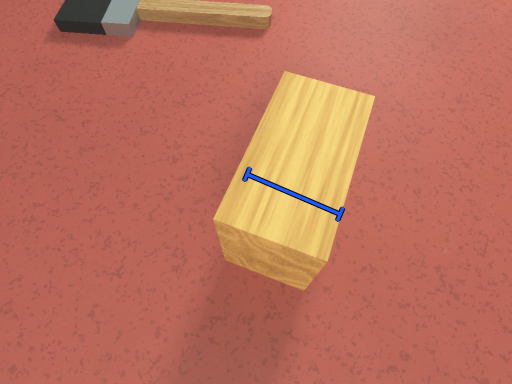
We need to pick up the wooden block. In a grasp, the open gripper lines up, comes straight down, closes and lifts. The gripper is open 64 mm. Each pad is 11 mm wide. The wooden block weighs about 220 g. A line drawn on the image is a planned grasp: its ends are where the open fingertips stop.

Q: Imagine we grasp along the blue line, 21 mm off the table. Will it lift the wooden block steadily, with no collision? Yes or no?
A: Yes
